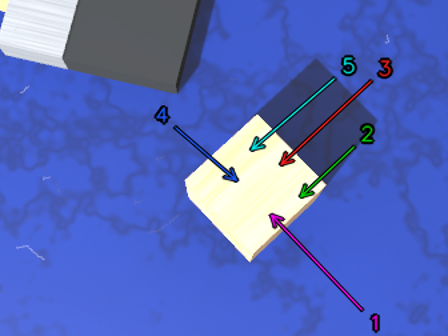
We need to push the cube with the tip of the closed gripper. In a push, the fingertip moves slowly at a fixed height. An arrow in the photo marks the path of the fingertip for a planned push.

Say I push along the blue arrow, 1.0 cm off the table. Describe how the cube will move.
It slides along with almost no turn.
